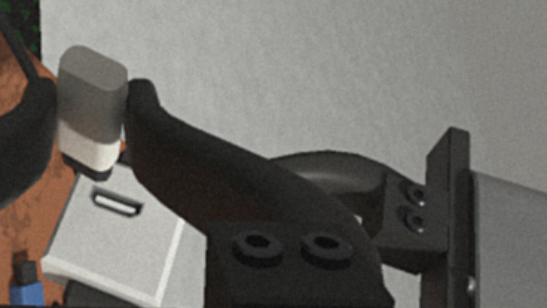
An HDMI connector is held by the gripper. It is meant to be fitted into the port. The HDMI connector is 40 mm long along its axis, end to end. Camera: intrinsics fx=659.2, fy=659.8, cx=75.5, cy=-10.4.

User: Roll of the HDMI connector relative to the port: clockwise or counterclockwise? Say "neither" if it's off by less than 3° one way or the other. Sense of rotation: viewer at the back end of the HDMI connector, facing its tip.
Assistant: clockwise
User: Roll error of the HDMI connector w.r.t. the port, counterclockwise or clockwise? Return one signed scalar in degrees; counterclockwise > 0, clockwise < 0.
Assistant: -11
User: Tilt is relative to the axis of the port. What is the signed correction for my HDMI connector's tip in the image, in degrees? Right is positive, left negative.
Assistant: 3°
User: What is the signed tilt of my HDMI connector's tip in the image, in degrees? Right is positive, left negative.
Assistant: -3°
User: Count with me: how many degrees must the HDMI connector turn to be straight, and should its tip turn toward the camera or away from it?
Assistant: 6 degrees, away from the camera.
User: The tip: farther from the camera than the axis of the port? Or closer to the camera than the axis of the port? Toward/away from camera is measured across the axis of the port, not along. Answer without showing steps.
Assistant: farther
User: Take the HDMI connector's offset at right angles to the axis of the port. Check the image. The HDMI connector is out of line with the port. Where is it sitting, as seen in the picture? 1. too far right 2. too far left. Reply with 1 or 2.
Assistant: 2
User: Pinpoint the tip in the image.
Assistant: (84, 167)
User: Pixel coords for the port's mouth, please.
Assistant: (115, 203)
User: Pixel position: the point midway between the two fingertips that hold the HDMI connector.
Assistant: (90, 106)
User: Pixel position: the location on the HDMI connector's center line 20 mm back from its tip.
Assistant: (88, 121)
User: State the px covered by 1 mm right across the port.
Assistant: 3.6
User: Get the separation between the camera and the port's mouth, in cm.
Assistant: 19.2 cm
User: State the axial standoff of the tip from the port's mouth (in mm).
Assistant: 15
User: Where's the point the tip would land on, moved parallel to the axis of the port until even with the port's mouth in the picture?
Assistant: (84, 192)
